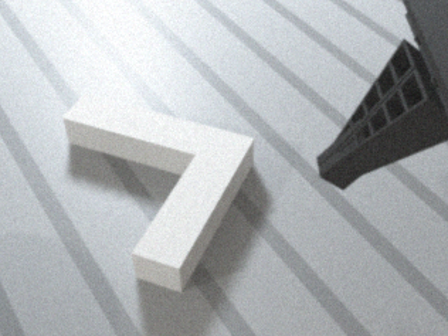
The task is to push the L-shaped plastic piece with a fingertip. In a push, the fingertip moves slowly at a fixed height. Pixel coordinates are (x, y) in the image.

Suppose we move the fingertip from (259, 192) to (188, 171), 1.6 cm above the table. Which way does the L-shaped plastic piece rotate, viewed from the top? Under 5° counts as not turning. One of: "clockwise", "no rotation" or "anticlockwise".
no rotation
